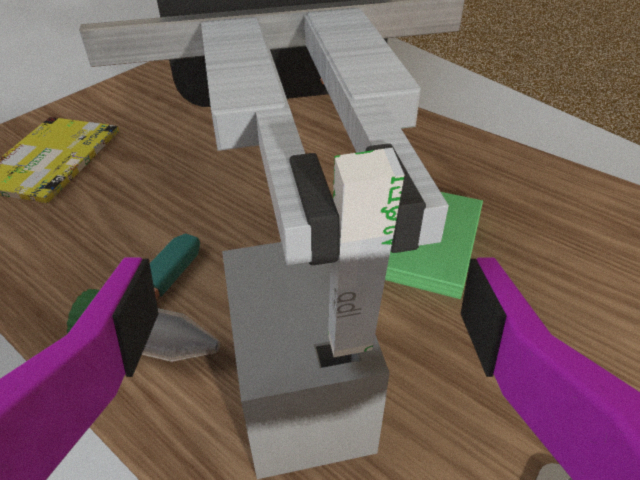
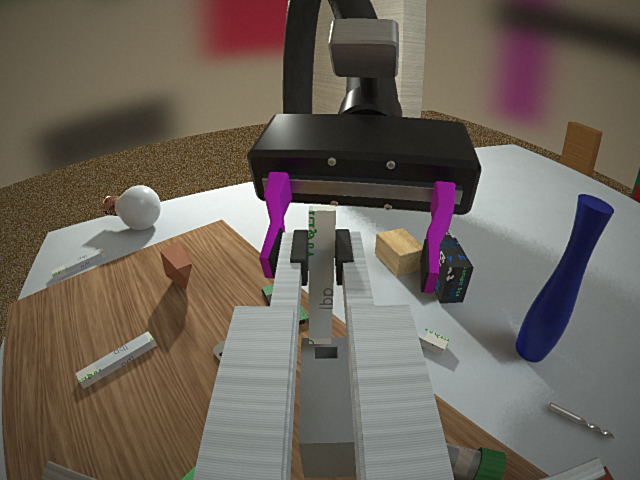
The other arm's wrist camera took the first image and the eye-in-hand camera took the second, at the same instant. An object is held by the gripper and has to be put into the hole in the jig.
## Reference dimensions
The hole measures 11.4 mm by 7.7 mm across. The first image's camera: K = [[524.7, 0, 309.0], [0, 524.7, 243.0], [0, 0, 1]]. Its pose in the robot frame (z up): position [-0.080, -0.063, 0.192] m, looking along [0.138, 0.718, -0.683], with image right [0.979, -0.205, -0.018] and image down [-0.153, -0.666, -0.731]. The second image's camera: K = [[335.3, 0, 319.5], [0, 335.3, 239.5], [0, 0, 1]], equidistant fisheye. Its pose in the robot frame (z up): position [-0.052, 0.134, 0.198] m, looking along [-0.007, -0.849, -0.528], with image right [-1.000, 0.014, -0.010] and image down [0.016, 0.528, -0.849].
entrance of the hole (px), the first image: x=337, y=352

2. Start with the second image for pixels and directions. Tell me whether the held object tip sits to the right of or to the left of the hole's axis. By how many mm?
2.9 mm left
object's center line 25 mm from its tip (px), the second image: x=320, y=297
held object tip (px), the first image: x=349, y=342

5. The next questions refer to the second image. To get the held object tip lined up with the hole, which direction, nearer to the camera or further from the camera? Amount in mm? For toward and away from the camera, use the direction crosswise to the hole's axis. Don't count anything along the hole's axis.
2.3 mm nearer

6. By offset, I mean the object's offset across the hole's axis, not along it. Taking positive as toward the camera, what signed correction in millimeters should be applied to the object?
+2.3 mm
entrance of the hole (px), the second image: x=326, y=352
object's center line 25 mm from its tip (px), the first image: x=355, y=294

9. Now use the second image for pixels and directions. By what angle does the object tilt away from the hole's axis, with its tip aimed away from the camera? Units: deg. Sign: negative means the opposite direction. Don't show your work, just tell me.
-9

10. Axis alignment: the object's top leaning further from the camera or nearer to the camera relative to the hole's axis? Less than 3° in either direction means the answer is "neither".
further
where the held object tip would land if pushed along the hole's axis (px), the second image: x=320, y=348

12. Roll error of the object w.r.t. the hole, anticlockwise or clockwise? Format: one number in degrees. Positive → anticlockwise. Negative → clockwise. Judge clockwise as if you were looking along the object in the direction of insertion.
-1

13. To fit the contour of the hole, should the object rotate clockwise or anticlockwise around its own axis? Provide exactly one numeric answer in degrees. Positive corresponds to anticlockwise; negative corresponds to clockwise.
1
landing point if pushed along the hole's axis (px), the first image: x=349, y=357
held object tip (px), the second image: x=320, y=339
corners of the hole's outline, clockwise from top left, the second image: x=314, y=346, x=336, y=346, x=337, y=357, x=314, y=358
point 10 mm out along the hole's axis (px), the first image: x=338, y=331
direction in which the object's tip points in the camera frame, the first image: [0.01, 0.62, 0.79]
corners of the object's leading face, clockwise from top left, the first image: x=328, y=334, x=365, y=327, x=372, y=350, x=333, y=357
